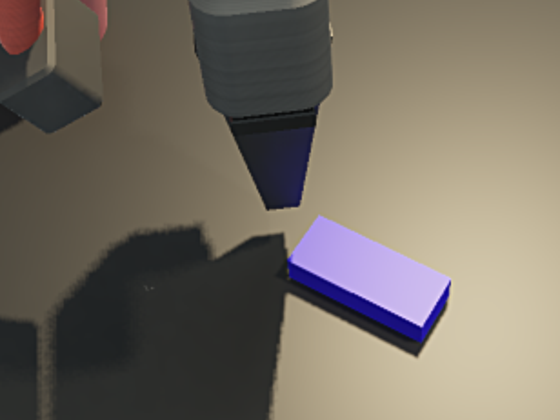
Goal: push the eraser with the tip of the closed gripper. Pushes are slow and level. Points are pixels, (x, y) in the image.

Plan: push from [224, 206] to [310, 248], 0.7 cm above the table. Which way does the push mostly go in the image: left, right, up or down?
right

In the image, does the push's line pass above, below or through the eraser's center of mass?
Through it

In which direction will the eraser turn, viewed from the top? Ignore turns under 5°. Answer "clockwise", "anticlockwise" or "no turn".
no turn
